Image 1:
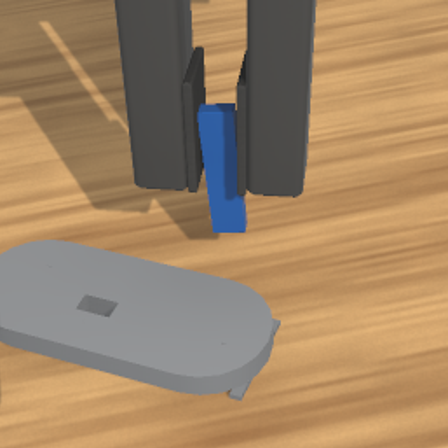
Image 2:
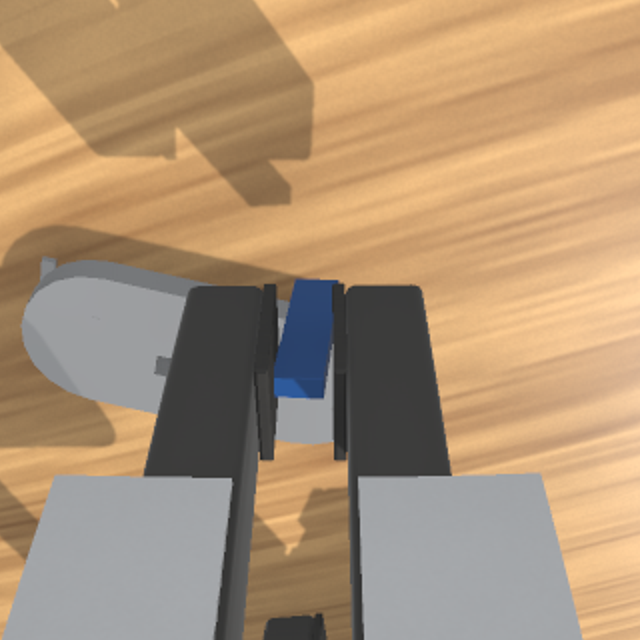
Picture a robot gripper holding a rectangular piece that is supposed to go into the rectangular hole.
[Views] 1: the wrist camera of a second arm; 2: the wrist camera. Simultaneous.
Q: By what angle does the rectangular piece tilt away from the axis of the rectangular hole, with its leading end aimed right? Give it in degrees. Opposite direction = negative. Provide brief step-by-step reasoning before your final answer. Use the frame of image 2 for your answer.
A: Leading end at [317, 288]
30 mm back along its center line: [298, 383]
If it were straight, that would be at [310, 394]
The difference has a component of 13.4 px left
At about 6.11 px/mm, that's 13.4 / 6.11 = 2.2 mm
Its rear end leans asin(2.2 / 30) = 4° that way, so its leading end points right
So: 4
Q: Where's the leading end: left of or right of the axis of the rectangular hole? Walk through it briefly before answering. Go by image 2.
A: Leading end at [317, 288], rectangular hole at [177, 369]
Gap along the axis ≈ 4.9 mm
Pushed straight in, it lands at [318, 273]
Its miss has a component of 123.4 px right
Scale that way ≈ 4.91 px/mm
Offset = 123.4 / 4.91 = 25.1 mm
So: Right
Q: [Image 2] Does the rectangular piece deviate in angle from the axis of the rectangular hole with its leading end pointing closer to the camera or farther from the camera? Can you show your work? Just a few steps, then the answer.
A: If it were straight, the rectangular piece would be seen about 36° from end-on
It's seen about 32° from end-on
Its rear end leans 36 - 32 = 4° closer to the camera, so its leading end points farther from the camera
So: Farther
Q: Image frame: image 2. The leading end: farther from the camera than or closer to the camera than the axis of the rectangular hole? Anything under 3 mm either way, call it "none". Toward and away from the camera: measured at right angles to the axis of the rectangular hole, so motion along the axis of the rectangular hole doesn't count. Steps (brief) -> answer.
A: Image 2: leading end at [317, 288], rectangular hole at [177, 369]
Image 1: leading end at [230, 228], rectangular hole at [97, 305]
Let g be the gap along the axis, d the offset away from image 2's camera, and s the offset to the right in image 2
s ≈ 25.1 mm
In image 2 it looks -21.2 mm out along the axis: 0.67 g + 0.74 d - 0.07 s = -21.2
In image 1 it looks 11.7 mm out along the axis: 0.75 g - 0.55 d - 0.36 s = 11.7
Solving: g = 5.0 mm, d = -30.8 mm
So: Closer
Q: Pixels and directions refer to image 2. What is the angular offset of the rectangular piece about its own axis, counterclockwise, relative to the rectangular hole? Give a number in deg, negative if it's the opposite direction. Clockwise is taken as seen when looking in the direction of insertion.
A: 15
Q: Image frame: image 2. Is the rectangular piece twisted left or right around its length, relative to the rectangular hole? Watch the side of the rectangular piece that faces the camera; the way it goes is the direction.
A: Left
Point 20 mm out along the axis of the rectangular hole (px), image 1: [81, 239]
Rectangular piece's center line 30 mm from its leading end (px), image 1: [216, 113]
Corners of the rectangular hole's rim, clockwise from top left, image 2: [157, 355], [200, 365], [196, 383], [154, 374]
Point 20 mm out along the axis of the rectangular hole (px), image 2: [161, 435]
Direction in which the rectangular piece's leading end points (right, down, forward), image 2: [0.08, -0.53, 0.85]
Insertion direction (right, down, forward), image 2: [0.02, -0.59, 0.81]
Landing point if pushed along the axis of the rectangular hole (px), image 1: [231, 243]
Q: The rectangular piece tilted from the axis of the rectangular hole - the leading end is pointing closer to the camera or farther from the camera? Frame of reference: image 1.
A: Closer
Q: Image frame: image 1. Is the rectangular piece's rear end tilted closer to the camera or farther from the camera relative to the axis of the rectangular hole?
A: Farther
